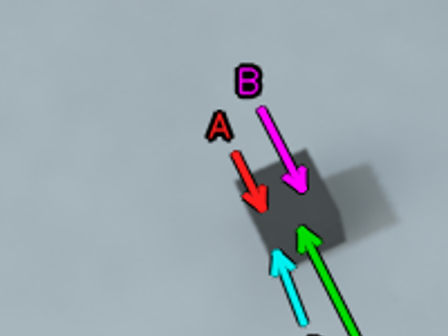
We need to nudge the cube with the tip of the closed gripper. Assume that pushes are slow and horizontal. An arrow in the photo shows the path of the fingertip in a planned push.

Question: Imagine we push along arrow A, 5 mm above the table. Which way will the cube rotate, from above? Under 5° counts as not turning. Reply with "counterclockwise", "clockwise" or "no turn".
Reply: counterclockwise

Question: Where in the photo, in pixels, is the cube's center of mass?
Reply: (291, 211)

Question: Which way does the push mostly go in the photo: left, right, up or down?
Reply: down

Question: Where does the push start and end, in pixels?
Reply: From (235, 154) to (262, 208)
